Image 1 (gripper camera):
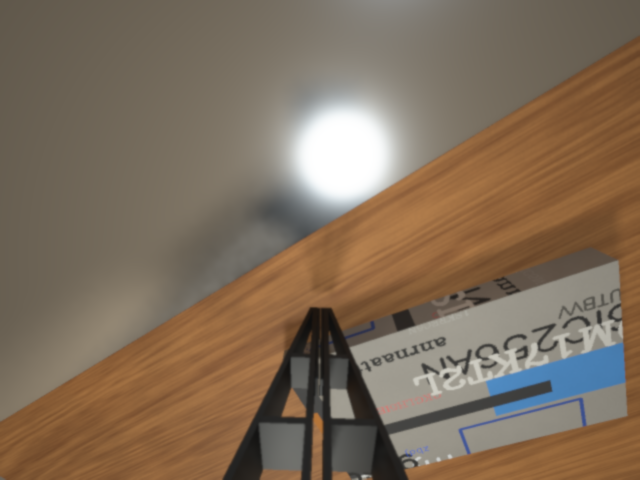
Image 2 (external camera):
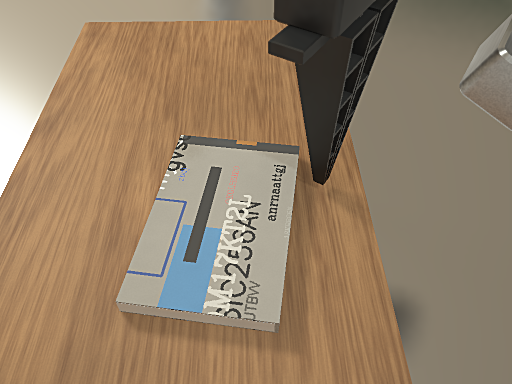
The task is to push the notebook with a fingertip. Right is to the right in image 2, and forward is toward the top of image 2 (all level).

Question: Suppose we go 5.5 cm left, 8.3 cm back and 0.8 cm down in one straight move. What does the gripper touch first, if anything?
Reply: The notebook
